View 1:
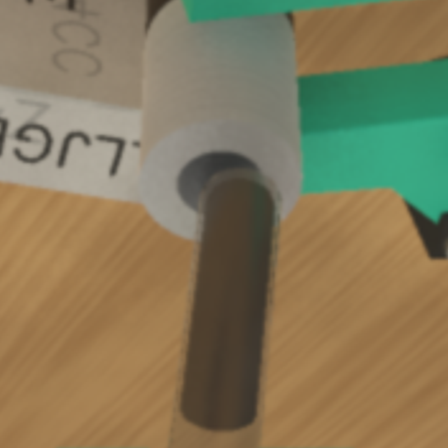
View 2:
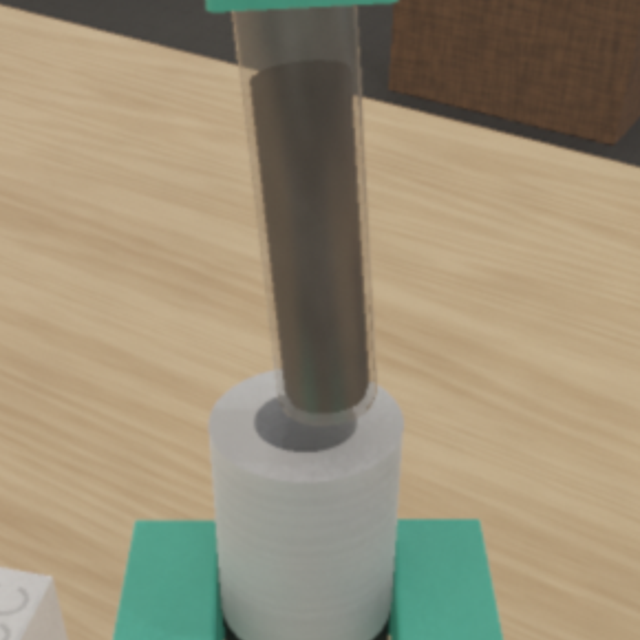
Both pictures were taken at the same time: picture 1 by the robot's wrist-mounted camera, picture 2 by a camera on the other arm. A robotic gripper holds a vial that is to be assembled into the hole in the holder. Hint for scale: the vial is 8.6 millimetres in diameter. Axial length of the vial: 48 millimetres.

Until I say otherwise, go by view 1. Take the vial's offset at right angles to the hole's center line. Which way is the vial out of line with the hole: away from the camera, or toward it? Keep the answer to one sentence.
It is out of line toward the camera.
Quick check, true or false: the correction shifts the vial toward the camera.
False
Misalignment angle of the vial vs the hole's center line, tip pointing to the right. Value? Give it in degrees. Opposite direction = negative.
5.5
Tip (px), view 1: (241, 194)
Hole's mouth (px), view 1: (220, 184)
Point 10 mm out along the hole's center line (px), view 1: (220, 252)
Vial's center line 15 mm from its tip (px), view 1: (229, 309)
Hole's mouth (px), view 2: (305, 420)
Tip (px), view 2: (328, 402)
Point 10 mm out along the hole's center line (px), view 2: (305, 323)
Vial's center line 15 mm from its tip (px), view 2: (313, 235)
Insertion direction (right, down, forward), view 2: [0.04, 0.74, 0.68]
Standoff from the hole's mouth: 3.4 mm
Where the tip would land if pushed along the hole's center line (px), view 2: (327, 434)
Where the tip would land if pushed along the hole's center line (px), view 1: (241, 171)
